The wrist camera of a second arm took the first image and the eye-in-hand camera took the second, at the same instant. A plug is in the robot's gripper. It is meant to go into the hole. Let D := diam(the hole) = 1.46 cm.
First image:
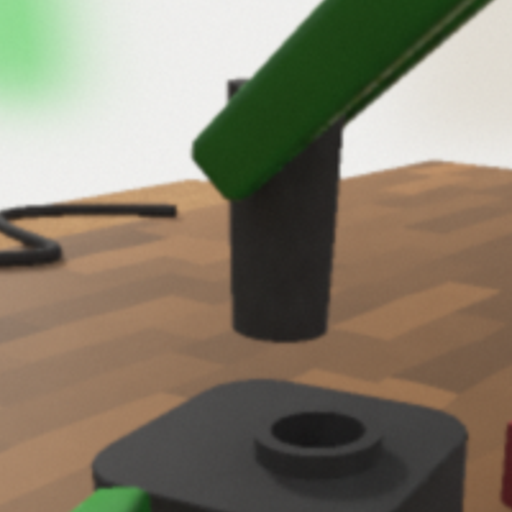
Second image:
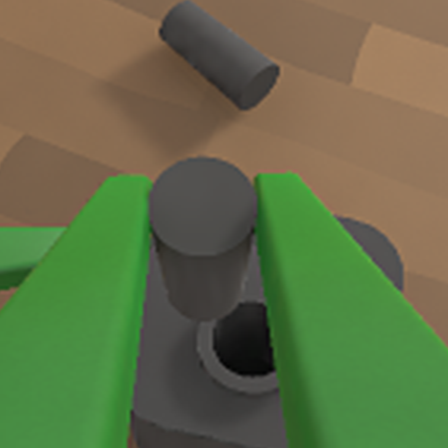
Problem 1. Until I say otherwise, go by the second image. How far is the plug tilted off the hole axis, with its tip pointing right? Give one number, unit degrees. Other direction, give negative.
-0.1
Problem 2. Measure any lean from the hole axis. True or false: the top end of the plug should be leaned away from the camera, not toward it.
True
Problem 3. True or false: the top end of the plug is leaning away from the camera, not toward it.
False
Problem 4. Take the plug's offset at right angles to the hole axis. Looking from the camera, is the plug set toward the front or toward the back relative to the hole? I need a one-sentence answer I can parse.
It is set toward the back.
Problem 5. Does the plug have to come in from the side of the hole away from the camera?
Yes
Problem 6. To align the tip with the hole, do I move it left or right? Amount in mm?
8.7 mm right
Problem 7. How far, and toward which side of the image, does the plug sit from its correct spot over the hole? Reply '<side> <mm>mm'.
left 8.7mm
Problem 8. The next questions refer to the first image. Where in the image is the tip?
(279, 327)
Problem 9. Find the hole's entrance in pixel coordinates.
(318, 429)
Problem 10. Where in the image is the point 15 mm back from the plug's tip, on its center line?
(283, 217)
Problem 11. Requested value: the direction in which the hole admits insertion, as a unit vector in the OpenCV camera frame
[-0.01, 0.90, 0.44]
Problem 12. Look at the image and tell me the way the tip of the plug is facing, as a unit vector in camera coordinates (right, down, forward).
[-0.06, 0.89, 0.45]
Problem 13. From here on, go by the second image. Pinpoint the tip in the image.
(204, 283)
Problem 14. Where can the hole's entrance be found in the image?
(252, 338)
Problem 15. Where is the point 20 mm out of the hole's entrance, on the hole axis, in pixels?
(256, 297)
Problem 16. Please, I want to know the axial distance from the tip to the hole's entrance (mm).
18.4
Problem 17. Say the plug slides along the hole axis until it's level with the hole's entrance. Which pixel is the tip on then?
(205, 322)
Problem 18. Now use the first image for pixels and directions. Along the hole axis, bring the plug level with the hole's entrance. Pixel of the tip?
(282, 448)
